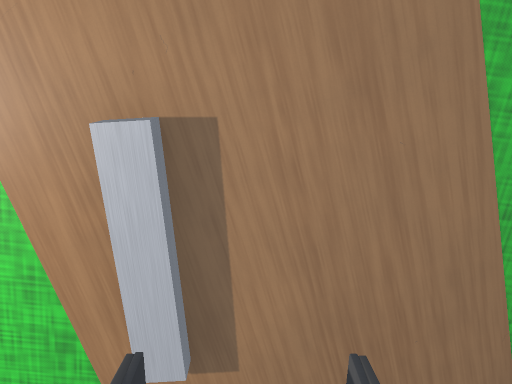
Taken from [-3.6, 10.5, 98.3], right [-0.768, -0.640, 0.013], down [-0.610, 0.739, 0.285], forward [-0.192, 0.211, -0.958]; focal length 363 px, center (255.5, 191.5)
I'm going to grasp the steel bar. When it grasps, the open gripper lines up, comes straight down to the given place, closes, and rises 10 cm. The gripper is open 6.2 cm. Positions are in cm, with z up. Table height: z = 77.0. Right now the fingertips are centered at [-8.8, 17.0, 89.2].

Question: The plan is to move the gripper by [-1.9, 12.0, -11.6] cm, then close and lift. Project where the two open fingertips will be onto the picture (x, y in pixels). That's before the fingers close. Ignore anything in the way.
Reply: [114, 366] and [204, 367]

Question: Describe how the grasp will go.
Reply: It swings in the fingers, since they grip too far from its center of mass.
